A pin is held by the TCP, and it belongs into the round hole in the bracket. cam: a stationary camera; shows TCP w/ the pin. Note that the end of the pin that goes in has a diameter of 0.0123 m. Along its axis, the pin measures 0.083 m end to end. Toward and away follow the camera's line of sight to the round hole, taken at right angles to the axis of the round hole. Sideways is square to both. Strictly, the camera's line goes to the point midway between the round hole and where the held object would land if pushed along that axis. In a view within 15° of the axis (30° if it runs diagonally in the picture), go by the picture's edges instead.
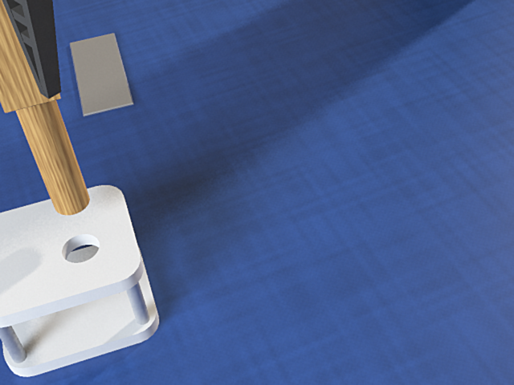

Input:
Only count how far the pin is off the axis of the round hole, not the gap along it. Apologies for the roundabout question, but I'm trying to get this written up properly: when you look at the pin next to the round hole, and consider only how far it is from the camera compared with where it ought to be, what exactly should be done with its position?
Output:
Move it closer to the camera

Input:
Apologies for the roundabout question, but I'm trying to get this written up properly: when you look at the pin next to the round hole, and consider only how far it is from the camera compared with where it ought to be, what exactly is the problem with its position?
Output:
It's too far from the camera
